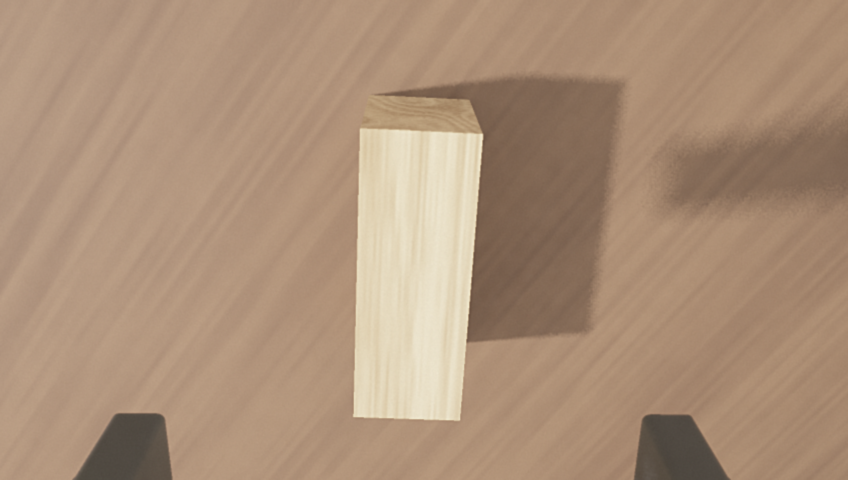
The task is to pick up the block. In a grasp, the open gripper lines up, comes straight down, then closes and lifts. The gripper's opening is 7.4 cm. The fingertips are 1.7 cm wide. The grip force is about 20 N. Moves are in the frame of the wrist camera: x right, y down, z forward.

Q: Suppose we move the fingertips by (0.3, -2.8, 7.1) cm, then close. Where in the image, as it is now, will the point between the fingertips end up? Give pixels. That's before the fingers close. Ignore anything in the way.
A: (422, 271)

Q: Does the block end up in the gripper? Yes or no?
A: Yes
